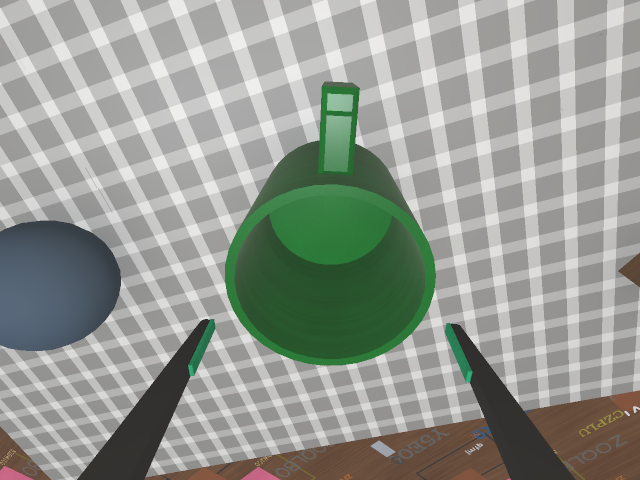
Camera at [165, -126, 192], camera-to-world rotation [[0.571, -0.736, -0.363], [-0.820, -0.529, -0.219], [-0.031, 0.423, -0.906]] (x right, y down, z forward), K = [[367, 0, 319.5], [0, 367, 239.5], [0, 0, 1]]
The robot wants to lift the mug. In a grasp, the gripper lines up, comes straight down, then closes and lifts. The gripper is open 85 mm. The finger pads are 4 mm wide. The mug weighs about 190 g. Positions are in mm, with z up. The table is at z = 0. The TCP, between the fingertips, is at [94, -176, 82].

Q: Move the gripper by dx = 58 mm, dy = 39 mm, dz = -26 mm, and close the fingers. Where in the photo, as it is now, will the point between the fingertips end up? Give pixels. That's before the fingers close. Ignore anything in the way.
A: [334, 118]

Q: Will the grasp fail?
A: No.

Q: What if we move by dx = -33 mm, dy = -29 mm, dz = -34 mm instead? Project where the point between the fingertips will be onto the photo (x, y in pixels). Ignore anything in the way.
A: [337, 352]

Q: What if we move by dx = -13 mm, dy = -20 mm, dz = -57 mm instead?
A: [347, 291]

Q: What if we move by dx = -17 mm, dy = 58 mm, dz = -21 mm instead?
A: [188, 251]

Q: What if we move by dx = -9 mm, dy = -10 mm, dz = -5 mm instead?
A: [336, 343]
